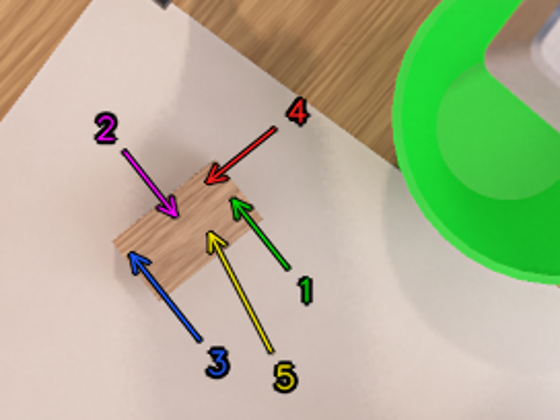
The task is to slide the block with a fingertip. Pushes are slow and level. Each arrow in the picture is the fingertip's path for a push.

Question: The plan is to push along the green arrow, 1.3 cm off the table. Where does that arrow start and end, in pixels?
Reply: From (287, 268) to (233, 200)

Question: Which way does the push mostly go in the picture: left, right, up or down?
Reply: up

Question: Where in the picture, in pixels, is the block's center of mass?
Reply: (186, 229)

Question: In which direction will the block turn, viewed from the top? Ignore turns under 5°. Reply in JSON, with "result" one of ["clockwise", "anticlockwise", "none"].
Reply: {"result": "anticlockwise"}
